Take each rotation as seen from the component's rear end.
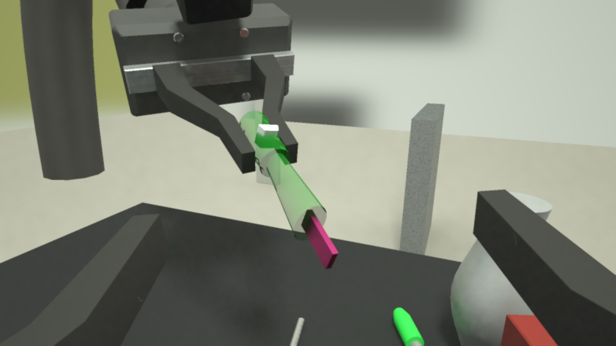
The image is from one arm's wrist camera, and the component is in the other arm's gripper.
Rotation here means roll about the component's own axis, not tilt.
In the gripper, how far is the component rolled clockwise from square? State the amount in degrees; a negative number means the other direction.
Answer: -12
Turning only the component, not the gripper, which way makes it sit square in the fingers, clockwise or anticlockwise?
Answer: clockwise
